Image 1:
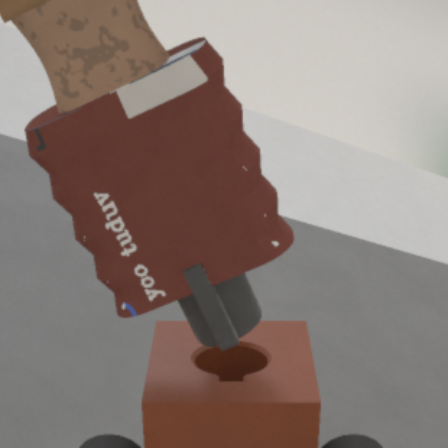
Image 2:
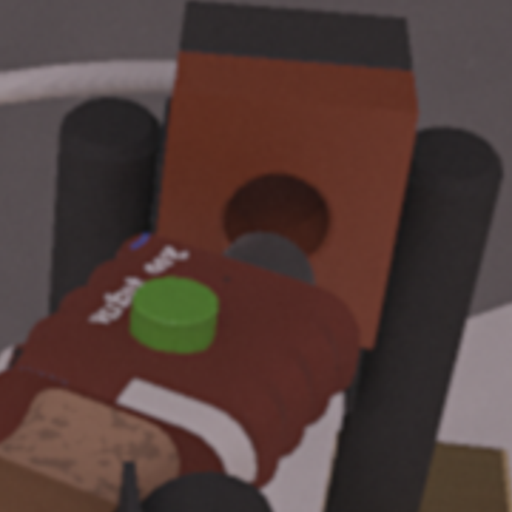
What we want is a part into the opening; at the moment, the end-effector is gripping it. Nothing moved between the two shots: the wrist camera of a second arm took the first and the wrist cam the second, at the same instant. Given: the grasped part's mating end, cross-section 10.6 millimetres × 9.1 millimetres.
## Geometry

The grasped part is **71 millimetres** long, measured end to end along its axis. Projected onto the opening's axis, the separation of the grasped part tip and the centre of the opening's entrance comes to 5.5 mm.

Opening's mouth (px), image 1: (231, 357)
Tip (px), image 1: (230, 327)
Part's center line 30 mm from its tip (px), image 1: (122, 102)
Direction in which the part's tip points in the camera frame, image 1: [0.40, 0.76, 0.51]
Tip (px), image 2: (270, 275)
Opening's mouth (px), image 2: (276, 224)
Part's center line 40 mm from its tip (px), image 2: (52, 504)
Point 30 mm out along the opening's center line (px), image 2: (271, 399)
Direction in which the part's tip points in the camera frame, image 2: [0.56, -0.50, 0.66]
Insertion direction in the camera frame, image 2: [0.18, -0.56, 0.81]
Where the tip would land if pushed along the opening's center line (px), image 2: (271, 246)
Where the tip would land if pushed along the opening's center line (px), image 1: (230, 365)

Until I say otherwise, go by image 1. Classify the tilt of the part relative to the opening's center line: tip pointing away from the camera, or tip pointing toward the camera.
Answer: Away

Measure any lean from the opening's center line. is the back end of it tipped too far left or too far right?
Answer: left

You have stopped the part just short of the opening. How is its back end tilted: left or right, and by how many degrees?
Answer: Left, 23°

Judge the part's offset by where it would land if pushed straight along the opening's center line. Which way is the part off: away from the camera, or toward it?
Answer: toward

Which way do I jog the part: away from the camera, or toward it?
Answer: away
